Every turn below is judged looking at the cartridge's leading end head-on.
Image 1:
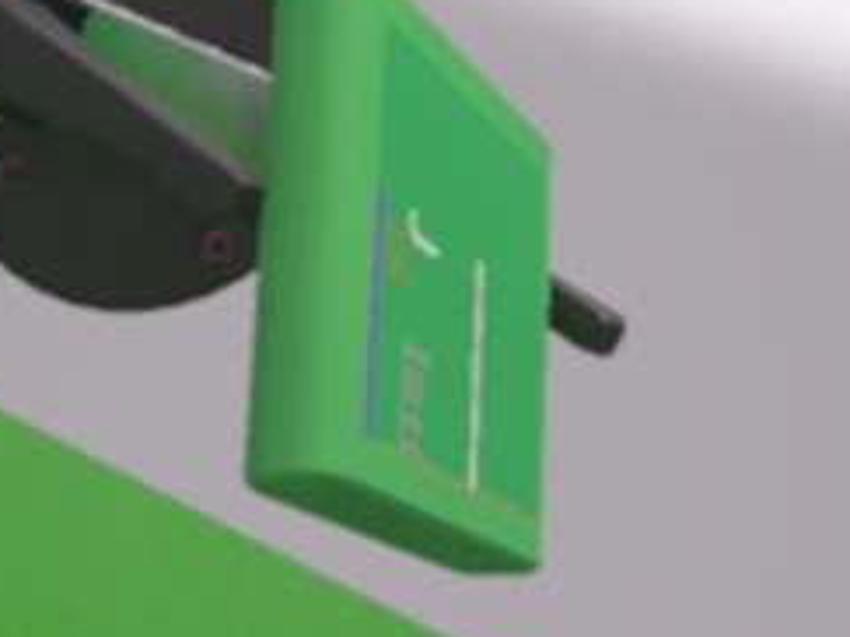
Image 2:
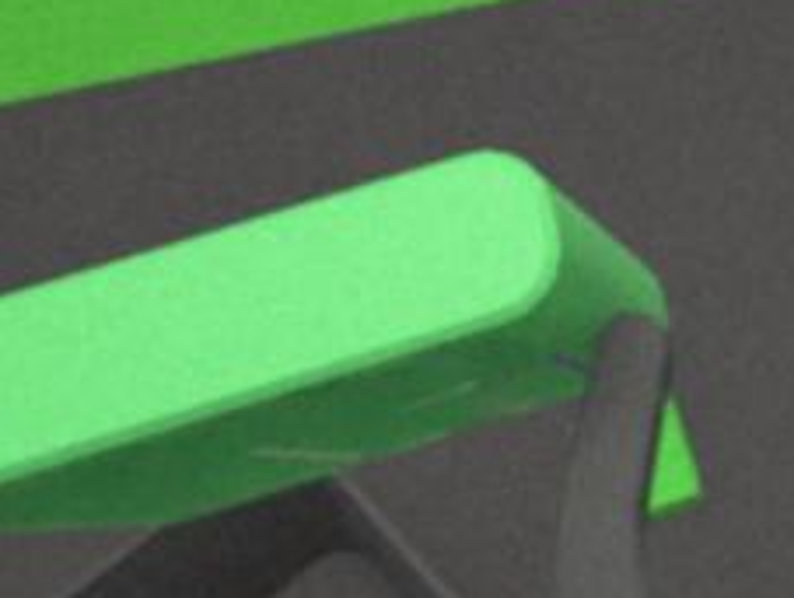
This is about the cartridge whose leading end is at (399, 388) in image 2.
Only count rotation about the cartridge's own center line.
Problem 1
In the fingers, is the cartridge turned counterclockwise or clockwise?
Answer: Clockwise
